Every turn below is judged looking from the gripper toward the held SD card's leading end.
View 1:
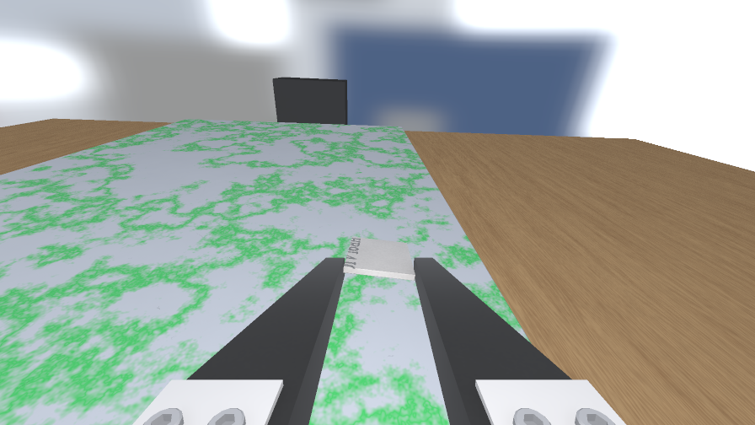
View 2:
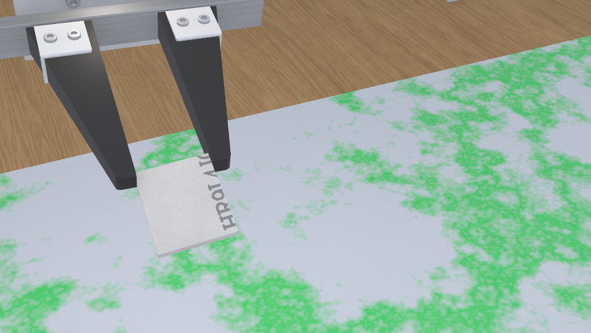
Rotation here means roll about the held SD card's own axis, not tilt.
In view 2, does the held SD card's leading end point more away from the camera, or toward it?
toward
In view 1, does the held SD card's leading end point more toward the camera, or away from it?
away
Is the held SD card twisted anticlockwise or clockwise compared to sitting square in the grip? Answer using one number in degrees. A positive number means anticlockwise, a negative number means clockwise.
-7
